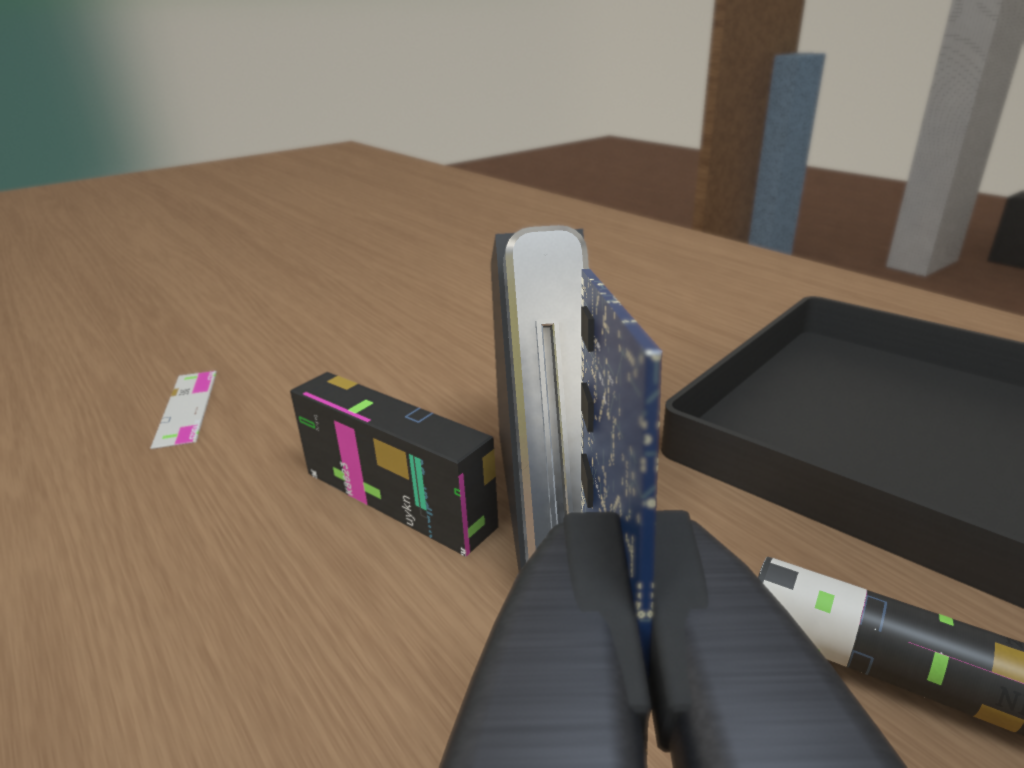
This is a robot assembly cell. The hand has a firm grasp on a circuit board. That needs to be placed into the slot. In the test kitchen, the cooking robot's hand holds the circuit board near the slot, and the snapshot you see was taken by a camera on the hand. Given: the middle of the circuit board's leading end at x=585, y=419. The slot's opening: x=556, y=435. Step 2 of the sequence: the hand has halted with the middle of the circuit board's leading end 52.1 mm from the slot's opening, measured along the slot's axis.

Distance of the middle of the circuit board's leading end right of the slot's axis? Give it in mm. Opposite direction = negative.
-0.9
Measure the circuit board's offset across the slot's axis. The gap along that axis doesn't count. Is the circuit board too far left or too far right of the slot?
left
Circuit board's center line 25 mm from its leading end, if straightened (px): x=611, y=424
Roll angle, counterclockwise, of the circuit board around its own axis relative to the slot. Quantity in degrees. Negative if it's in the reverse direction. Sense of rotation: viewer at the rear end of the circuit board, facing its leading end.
-2
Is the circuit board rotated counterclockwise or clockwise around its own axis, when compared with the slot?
Clockwise
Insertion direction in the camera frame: [-0.06, 0.02, 1.00]
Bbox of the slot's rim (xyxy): [542, 324, 569, 546]
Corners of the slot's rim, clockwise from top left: x=542, y=325, x=552, y=324, x=569, y=545, x=559, y=546
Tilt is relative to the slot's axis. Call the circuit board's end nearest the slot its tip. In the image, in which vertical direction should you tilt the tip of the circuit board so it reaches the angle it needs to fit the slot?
Down
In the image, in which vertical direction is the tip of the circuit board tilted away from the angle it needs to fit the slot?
Up
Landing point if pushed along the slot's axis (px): x=552, y=414
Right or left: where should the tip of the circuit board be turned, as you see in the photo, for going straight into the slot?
left
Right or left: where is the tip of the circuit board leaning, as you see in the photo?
right
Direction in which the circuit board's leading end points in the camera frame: [0.00, -0.29, 0.96]
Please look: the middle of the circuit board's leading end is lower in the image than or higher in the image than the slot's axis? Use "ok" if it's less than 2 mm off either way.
Higher
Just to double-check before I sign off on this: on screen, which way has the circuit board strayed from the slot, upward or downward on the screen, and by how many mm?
Upward, 6.0 mm
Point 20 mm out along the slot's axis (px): x=566, y=439
